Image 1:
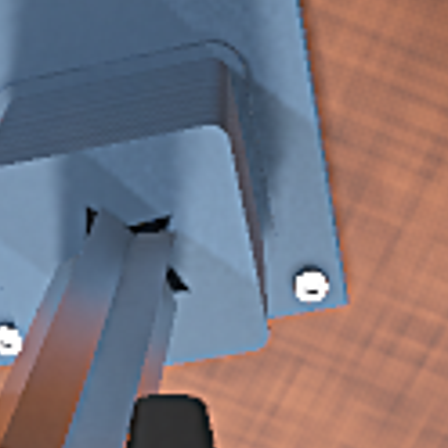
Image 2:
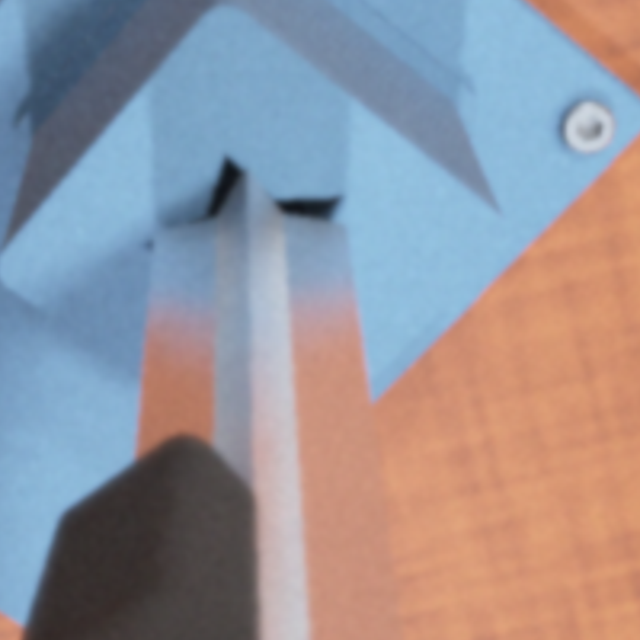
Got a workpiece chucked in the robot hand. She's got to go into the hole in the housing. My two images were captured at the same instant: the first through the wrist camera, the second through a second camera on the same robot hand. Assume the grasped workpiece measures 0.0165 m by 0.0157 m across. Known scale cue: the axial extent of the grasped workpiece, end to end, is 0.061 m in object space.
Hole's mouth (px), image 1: (124, 264)
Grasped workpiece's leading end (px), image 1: (123, 266)
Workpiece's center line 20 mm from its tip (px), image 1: (102, 331)
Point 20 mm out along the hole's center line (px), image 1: (111, 337)
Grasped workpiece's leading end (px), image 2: (251, 255)
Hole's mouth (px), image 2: (251, 251)
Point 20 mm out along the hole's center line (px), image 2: (258, 365)
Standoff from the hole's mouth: 0.8 mm
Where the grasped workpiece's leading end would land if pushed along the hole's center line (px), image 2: (251, 251)
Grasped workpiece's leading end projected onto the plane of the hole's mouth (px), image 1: (123, 264)
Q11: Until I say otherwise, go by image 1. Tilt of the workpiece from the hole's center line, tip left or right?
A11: Right
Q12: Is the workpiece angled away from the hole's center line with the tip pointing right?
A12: Yes
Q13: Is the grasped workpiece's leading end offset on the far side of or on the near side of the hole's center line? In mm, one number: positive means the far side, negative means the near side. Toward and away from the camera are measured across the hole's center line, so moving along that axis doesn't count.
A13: 0.0
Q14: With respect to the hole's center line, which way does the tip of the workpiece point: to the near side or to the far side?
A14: Far side
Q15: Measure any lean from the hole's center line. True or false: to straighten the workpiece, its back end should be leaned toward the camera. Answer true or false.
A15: false
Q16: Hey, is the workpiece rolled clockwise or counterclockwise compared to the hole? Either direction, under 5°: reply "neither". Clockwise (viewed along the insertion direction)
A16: Clockwise
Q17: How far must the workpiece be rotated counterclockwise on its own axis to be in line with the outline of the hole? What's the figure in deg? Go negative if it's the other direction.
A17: +11
